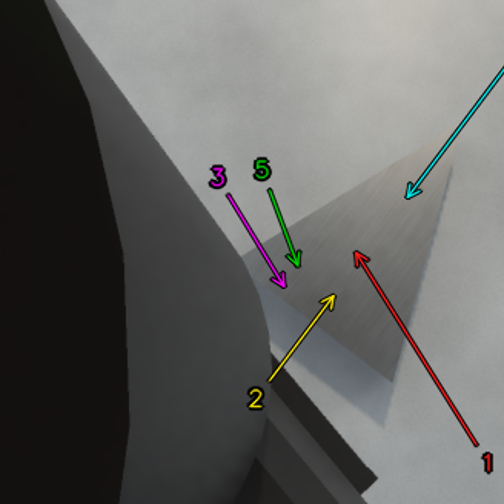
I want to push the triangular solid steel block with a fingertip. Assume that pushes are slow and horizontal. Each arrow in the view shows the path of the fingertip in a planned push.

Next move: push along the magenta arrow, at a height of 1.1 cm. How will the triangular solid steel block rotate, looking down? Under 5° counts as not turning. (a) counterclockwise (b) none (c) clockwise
a
